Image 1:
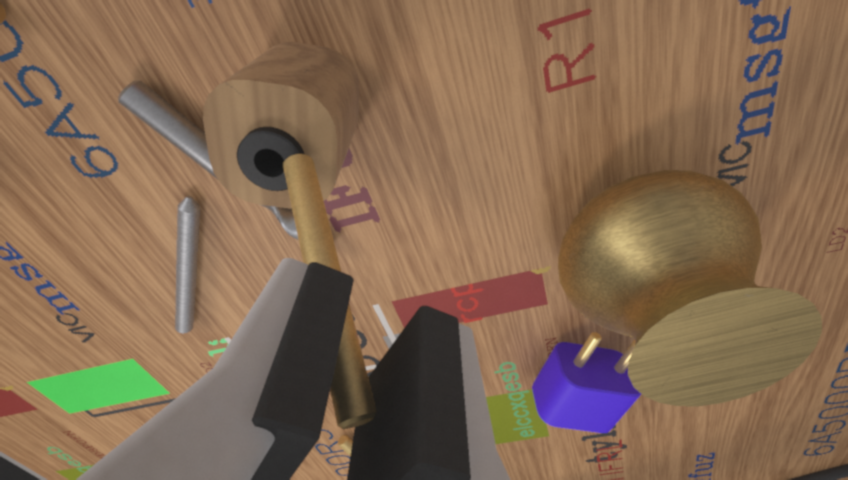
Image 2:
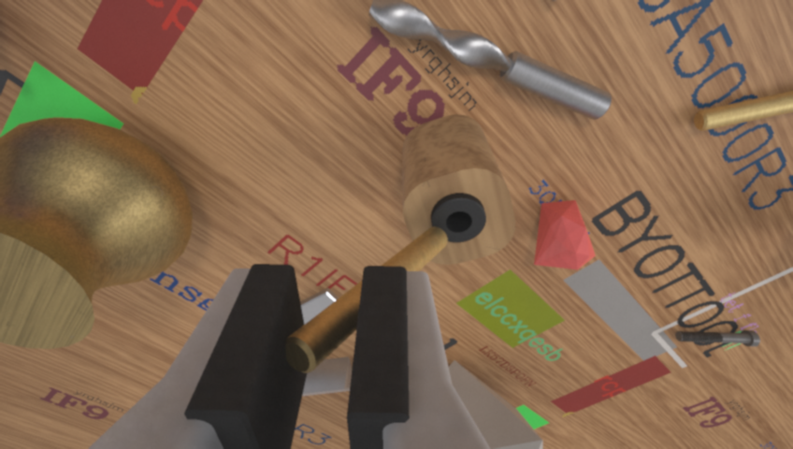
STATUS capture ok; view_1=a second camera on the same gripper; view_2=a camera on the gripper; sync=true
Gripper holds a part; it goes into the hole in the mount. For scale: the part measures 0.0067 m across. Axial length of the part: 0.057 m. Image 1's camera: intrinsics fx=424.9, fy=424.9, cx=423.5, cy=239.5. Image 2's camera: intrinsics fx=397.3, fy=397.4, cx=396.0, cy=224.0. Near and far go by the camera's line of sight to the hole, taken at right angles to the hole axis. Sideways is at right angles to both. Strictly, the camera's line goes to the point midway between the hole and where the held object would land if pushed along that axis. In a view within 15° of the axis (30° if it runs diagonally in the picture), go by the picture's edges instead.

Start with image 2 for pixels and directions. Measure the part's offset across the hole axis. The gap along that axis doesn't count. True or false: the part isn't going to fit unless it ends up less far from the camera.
True

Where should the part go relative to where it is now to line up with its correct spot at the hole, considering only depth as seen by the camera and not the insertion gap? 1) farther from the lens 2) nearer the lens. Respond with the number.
2
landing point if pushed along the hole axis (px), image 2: [436, 234]
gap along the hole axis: 1.5 mm
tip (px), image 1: [298, 162]
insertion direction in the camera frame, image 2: [0.01, -0.58, 0.81]

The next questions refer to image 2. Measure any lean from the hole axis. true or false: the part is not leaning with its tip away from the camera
false
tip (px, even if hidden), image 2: [437, 237]
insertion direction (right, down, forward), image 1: [0.01, -0.58, 0.81]
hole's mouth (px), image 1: [269, 163]
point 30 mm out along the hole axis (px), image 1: [216, 239]
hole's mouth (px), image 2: [458, 222]

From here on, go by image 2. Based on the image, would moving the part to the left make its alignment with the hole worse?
Yes

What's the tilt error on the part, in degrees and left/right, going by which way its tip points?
24.5° right

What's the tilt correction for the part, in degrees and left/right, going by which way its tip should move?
24.5° left
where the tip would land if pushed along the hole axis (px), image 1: [299, 159]
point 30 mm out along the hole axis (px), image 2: [475, 303]

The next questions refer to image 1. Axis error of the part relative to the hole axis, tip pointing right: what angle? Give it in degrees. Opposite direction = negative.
-30.3

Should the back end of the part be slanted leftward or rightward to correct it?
It should be slanted leftward.
